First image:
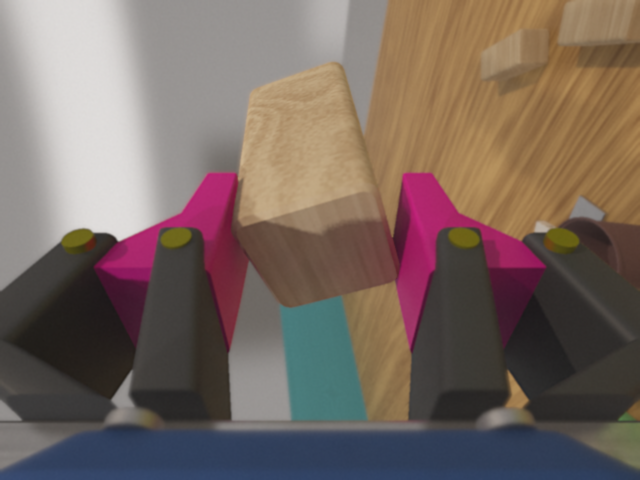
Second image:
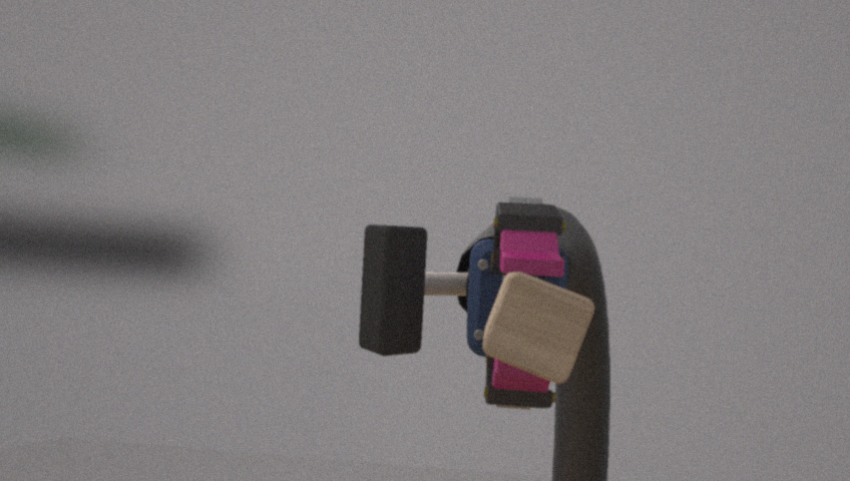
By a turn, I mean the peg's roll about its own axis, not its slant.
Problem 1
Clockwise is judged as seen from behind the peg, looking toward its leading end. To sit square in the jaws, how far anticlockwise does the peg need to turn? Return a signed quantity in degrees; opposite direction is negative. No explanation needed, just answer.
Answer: -18
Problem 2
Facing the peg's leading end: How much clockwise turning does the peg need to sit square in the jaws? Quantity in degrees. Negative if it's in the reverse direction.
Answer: -18
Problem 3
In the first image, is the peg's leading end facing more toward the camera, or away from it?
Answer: Away
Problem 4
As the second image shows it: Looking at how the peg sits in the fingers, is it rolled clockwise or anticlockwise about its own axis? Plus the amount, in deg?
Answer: 18 degrees clockwise
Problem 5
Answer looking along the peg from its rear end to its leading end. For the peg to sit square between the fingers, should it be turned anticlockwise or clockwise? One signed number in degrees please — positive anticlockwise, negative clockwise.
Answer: -18
